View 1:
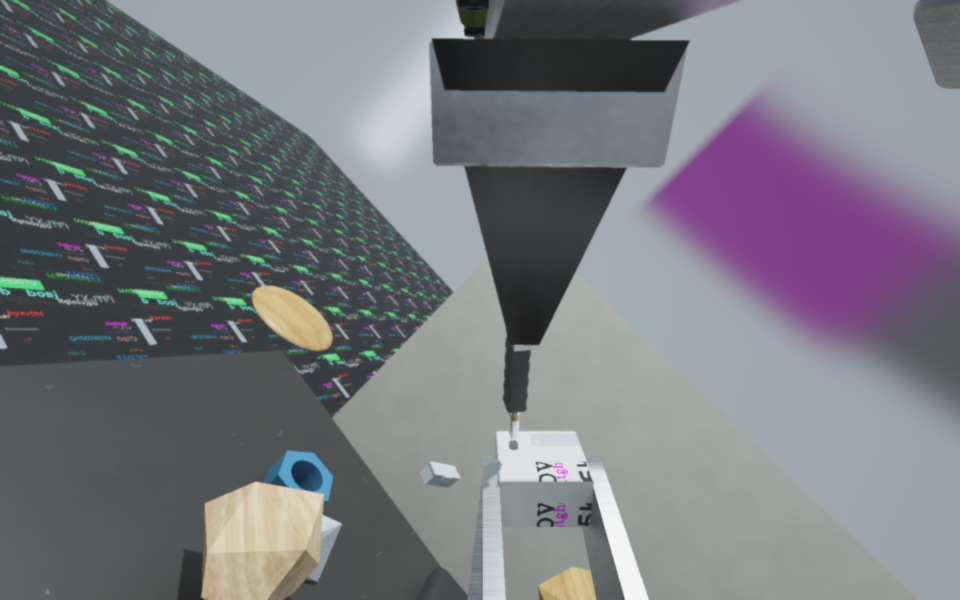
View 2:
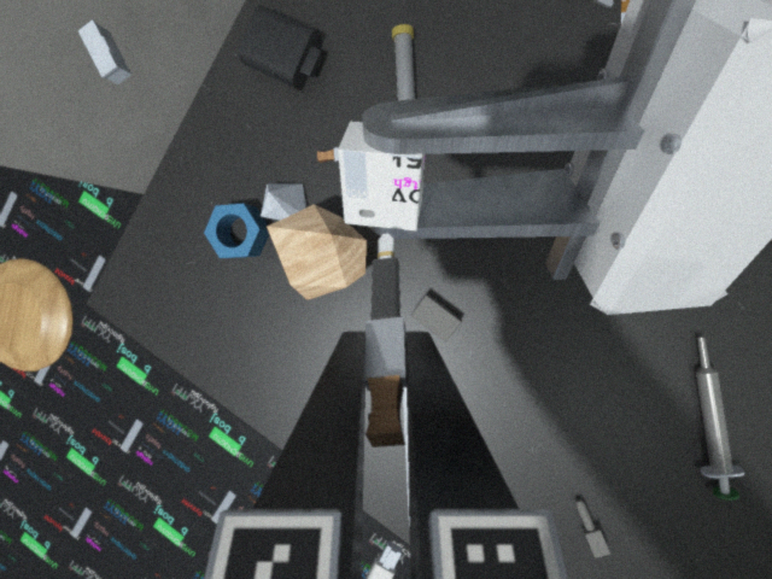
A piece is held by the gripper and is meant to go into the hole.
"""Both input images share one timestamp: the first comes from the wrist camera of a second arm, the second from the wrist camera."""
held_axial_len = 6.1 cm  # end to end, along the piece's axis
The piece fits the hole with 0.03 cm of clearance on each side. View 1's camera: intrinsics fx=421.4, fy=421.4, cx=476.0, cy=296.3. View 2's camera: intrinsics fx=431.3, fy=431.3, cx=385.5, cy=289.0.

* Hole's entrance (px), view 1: [513, 445]
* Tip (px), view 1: [512, 437]
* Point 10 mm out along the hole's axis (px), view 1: [514, 416]
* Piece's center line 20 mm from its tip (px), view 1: [515, 381]
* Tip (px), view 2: [386, 235]
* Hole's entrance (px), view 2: [366, 213]
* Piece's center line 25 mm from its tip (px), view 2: [386, 300]
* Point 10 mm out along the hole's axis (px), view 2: [360, 235]
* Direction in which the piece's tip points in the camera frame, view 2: [0.00, -0.75, 0.66]
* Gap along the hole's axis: 7.6 mm
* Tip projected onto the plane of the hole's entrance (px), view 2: [390, 218]
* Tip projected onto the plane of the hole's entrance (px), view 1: [511, 460]
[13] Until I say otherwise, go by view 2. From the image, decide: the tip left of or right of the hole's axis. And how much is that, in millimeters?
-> 7.2 mm right
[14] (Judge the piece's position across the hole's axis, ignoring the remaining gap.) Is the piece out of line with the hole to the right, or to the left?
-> right
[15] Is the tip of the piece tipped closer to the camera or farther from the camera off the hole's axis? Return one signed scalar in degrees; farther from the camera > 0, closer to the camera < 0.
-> +2
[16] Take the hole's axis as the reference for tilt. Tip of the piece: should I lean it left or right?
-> Right.
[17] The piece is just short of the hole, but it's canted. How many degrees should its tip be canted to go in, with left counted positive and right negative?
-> -9°
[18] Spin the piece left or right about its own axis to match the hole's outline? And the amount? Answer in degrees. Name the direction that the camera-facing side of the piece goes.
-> 10 degrees right
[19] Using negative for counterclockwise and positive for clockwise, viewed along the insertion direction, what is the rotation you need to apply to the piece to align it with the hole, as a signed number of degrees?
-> +10°
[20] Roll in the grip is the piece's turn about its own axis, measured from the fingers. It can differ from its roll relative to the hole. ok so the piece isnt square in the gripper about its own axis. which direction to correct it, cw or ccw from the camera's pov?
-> cw
